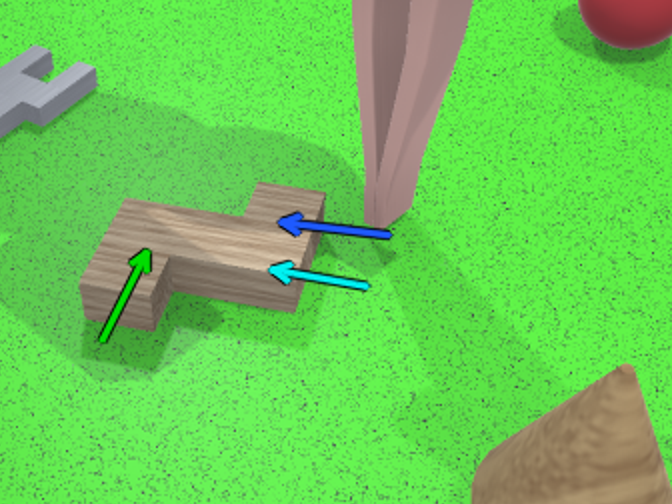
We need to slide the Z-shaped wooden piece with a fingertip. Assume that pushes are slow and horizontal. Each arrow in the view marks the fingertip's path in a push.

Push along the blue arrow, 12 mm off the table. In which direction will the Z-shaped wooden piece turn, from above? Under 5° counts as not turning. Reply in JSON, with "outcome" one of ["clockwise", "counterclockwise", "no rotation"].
{"outcome": "counterclockwise"}
